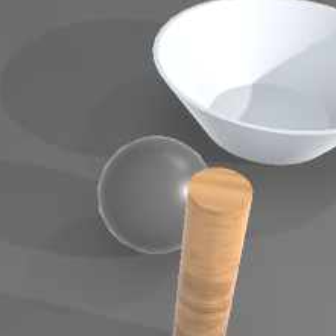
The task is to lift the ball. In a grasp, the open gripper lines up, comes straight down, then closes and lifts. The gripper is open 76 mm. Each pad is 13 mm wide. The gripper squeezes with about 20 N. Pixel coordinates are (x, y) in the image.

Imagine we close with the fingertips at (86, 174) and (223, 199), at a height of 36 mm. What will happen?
It's held firmly, and lifts cleanly.
